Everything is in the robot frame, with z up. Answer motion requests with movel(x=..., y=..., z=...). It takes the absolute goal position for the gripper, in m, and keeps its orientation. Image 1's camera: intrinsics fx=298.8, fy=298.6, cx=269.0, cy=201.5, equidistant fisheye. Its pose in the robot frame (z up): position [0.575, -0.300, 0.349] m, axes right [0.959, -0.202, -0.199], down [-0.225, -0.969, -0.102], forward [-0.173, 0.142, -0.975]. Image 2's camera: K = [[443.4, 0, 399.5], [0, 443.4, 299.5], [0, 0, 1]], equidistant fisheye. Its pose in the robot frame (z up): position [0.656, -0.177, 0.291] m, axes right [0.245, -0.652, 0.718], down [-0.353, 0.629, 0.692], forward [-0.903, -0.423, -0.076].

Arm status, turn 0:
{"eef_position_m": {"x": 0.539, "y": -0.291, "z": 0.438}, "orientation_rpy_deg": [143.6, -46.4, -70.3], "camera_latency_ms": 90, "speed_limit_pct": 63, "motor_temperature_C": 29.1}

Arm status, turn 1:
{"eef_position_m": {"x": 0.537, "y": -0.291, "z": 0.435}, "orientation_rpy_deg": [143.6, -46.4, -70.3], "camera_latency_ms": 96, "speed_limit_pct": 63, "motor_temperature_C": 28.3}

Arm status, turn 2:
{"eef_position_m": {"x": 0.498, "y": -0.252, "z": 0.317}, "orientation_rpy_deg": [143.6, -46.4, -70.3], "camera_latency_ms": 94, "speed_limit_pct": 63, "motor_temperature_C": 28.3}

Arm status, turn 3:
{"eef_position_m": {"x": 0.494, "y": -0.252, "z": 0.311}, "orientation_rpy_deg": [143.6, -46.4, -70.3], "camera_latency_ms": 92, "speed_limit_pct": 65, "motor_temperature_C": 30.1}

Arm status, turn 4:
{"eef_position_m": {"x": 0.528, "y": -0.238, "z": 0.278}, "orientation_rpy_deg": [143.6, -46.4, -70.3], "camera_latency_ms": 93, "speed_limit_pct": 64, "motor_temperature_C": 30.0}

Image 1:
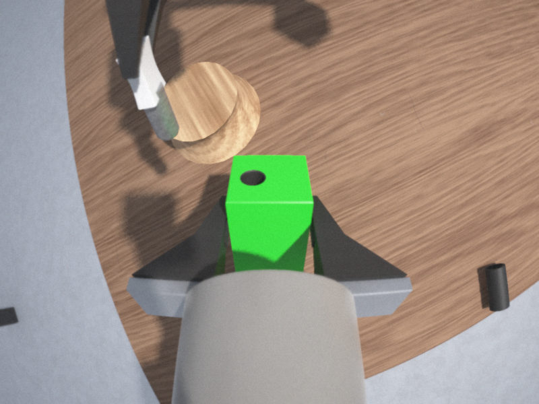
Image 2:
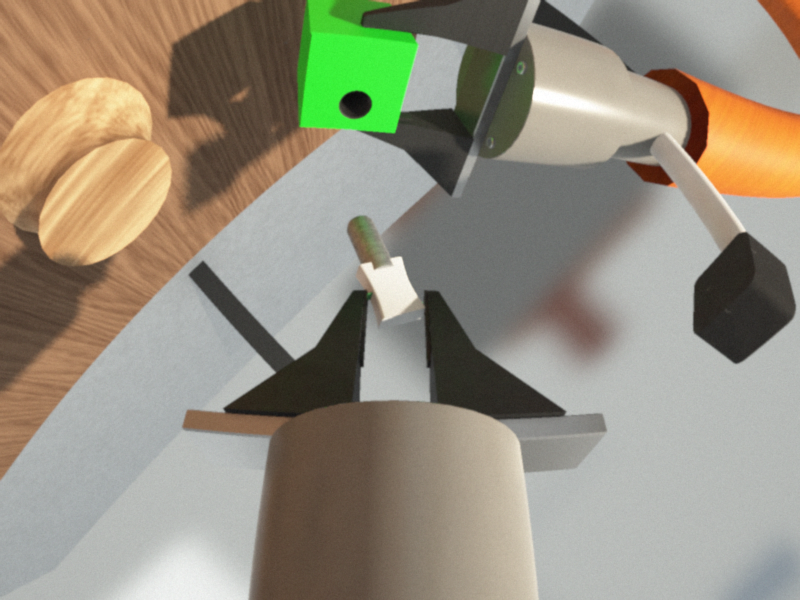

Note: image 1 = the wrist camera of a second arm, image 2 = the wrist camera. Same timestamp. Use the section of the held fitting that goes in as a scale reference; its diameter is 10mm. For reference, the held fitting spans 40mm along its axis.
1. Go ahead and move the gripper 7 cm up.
movel(x=0.528, y=-0.238, z=0.348)
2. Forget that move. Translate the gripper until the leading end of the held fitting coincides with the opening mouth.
movel(x=0.552, y=-0.258, z=0.251)
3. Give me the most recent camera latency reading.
93 ms
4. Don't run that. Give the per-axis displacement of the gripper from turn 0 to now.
{"x": -0.011, "y": 0.053, "z": -0.160}
